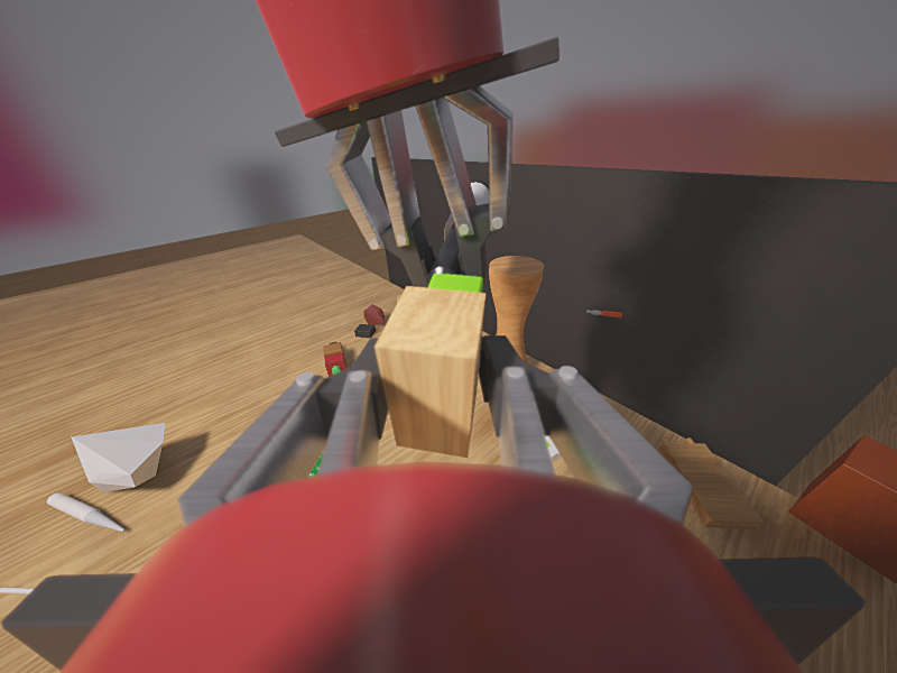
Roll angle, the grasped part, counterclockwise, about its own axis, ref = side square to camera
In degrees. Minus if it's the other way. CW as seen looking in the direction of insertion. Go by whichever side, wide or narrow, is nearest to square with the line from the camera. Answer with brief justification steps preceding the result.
Across its leading end, its midline runs from [434, 299] to [481, 304]
Square to the camera, that would run from [434, 296] to [480, 308]
So it's rolled about 12° counterclockwise
Answer: 12
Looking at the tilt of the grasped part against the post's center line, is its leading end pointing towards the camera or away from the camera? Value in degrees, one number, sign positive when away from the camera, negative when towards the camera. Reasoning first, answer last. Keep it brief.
If it were straight, the grasped part would be seen about 36° from end-on
It's seen about 35° from end-on
Its rear end leans 36 - 35 = 1° towards the camera, so its leading end points away from the camera
Answer: 1
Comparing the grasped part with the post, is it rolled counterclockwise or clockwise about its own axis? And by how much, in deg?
counterclockwise, 1°
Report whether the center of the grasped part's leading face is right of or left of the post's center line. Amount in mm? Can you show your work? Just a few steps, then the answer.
Leading end at [457, 302], post at [442, 290]
Gap along the axis ≈ 7.5 mm
Pushed straight on, it lands at [460, 293]
Its miss has a component of 17.6 px right
Scale that way ≈ 2.01 px/mm
Offset = 17.6 / 2.01 = 8.8 mm
Answer: right, 8.8 mm
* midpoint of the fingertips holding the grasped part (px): [438, 357]
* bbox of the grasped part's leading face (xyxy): [433, 272, 483, 328]
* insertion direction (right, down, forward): [0.20, -0.65, 0.73]
